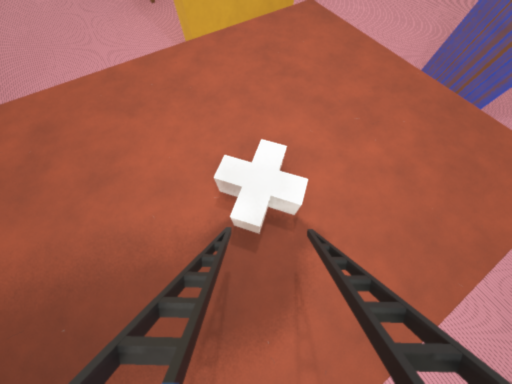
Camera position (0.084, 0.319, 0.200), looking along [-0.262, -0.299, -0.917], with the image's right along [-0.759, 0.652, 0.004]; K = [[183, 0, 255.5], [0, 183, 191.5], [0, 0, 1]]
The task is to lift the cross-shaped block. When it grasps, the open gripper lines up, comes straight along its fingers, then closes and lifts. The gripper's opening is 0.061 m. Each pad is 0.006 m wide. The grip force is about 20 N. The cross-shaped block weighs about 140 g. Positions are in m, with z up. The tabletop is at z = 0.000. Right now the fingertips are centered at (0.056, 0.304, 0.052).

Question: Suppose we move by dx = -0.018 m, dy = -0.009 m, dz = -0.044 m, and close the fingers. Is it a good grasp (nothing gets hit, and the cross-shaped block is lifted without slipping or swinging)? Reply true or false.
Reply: false

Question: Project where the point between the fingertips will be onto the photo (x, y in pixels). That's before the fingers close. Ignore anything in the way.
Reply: (272, 222)
